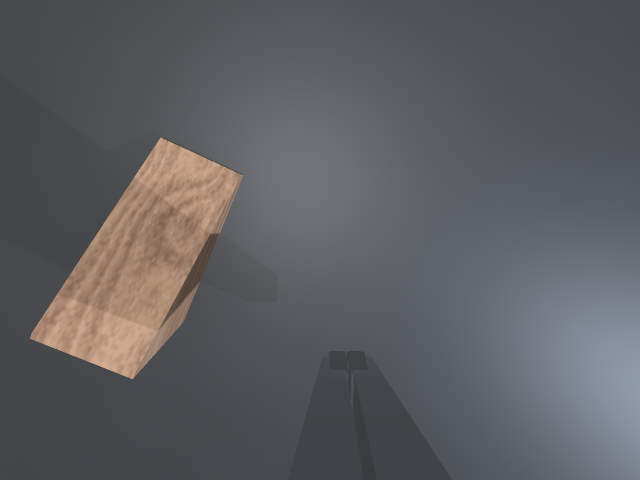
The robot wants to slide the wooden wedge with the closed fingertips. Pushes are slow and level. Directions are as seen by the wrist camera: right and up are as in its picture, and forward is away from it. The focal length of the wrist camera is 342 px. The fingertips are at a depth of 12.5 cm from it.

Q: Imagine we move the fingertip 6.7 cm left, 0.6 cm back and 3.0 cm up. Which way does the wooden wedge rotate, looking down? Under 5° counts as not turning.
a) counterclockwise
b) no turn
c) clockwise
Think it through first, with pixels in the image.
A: The push goes from [346, 366] to [153, 284].
In the image, it goes mostly left.
The center of mass is at [149, 266]. Projected to the push's height, it's at [132, 276].
The push's line passes through the center of mass.
Pushing left, through the center of mass, slides it with almost no turn.
Answer: b

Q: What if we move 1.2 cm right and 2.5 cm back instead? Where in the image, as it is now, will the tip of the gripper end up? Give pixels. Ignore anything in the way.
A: [393, 397]

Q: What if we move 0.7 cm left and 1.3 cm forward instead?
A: [325, 353]

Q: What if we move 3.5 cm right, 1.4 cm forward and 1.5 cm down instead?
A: [430, 390]

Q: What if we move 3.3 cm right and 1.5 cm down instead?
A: [436, 406]
